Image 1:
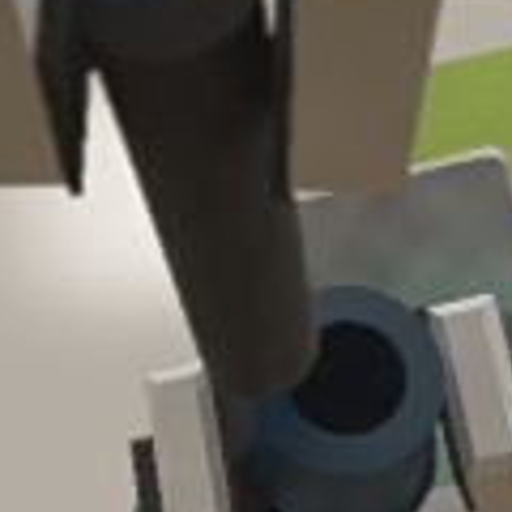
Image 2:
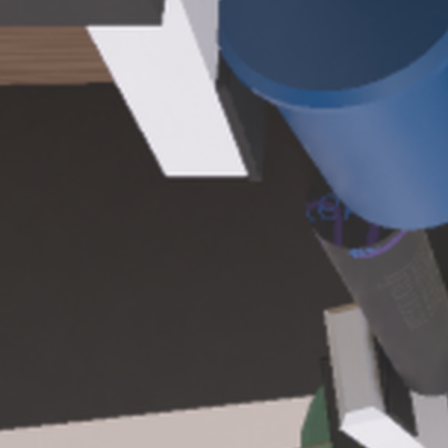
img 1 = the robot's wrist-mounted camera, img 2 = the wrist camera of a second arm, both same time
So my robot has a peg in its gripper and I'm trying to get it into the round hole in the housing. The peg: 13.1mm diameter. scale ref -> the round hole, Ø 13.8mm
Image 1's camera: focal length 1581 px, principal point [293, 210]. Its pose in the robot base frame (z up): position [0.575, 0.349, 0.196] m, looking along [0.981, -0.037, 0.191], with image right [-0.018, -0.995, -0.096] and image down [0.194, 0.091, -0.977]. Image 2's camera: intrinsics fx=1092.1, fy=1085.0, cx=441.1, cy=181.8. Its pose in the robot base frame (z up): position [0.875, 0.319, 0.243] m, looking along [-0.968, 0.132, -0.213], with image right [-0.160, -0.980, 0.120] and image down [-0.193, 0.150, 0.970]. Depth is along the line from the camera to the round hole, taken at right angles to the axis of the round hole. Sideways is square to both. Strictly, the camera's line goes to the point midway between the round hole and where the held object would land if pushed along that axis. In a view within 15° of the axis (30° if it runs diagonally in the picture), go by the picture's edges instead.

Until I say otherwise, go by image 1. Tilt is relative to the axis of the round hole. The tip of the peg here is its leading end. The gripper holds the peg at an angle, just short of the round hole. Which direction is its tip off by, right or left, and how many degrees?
Right, 4 degrees
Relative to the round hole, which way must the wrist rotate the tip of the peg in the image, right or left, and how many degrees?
Left, 4 degrees
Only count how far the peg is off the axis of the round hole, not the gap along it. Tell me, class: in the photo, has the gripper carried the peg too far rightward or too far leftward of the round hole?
It has carried it too far leftward.
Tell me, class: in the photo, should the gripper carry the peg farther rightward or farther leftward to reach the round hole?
It should carry it farther rightward.
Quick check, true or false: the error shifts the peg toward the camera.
False
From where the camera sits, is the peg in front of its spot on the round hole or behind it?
behind
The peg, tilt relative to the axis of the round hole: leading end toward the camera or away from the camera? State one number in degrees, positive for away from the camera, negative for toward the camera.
0
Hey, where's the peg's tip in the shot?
[257, 341]
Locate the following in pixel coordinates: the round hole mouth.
[346, 377]
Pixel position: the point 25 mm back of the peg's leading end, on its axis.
[234, 249]
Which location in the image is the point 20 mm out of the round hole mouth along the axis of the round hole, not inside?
[351, 314]
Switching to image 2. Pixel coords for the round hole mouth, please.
[416, 139]
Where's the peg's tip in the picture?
[357, 199]
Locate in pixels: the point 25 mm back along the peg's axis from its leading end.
[390, 271]
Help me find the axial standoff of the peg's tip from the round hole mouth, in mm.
9.9 mm
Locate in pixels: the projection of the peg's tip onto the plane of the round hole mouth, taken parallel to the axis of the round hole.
[335, 165]
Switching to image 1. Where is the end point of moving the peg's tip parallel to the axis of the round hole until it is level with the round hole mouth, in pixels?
[260, 371]
